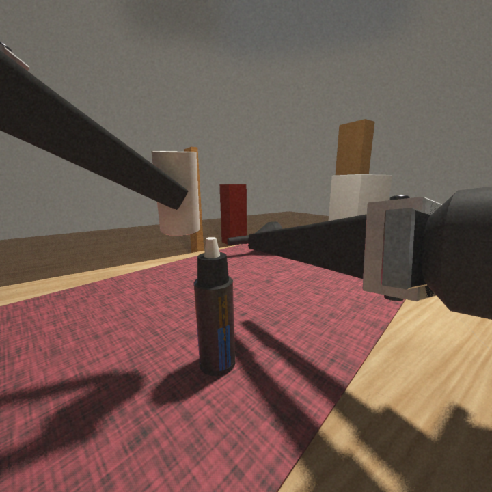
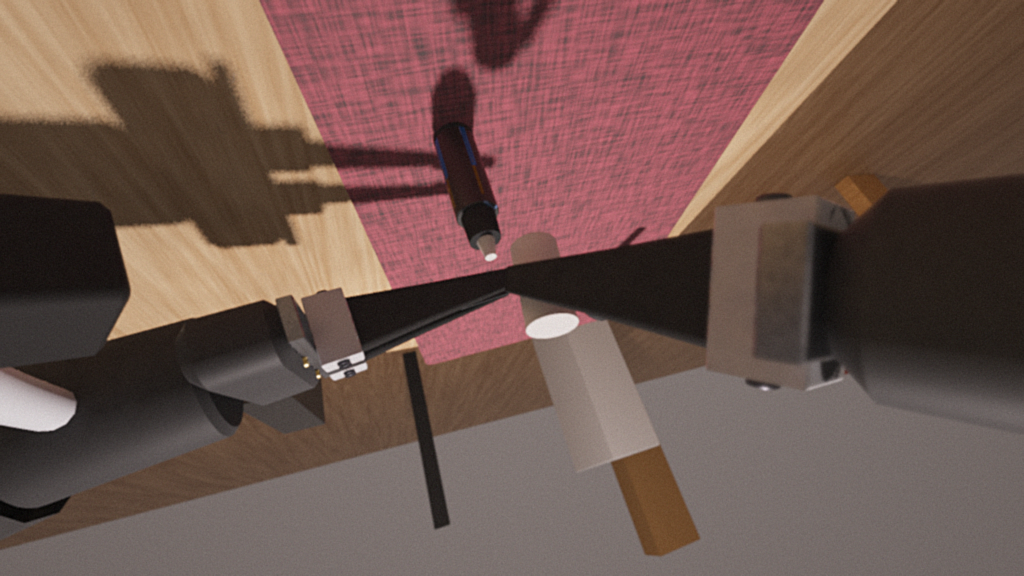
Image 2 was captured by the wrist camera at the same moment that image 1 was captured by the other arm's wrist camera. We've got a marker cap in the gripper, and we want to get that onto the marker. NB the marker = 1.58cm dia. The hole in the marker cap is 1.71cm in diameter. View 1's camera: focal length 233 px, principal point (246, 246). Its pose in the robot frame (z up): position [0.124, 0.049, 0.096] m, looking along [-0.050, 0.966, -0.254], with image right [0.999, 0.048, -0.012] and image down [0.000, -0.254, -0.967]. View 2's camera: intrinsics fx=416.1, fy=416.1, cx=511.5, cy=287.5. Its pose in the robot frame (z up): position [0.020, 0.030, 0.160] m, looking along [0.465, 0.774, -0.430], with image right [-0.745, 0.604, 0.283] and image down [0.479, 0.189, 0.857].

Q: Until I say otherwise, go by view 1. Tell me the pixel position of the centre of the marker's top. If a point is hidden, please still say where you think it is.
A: (211, 238)

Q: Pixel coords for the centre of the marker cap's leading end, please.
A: (180, 229)

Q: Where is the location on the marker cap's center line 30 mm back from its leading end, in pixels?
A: (175, 167)

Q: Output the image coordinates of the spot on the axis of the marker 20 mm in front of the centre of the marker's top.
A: (209, 195)

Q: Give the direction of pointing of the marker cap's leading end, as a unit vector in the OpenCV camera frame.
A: [-0.03, 0.92, 0.38]

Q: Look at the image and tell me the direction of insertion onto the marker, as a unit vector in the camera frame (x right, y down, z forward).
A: [0.01, 0.97, 0.25]

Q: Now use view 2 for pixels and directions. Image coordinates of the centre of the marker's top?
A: (491, 257)

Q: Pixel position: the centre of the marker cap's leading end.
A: (533, 246)

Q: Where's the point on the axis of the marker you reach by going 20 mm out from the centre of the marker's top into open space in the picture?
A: (504, 298)

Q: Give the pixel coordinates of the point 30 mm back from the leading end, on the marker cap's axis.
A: (548, 310)

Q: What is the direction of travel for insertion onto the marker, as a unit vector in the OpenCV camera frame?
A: [-0.28, -0.86, 0.43]

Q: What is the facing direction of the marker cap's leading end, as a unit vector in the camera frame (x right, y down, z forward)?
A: [-0.17, -0.85, 0.50]

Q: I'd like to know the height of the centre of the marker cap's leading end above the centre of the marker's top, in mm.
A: 3 mm

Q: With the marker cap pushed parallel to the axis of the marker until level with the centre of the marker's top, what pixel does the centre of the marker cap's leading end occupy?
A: (530, 240)

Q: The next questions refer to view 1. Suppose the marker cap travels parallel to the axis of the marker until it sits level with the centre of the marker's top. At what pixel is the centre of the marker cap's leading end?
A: (180, 235)

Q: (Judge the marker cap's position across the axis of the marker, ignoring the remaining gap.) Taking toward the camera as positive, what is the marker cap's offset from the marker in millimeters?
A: -11 mm

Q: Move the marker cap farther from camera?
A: No

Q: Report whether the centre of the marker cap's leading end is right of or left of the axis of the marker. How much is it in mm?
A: left, 15 mm

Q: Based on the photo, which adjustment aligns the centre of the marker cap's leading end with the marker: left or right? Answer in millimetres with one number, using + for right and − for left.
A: 15

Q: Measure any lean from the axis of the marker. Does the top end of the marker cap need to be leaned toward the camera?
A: No

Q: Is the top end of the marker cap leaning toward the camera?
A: Yes

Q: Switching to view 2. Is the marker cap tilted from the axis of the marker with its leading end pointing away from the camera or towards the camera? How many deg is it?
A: away, 5.1°
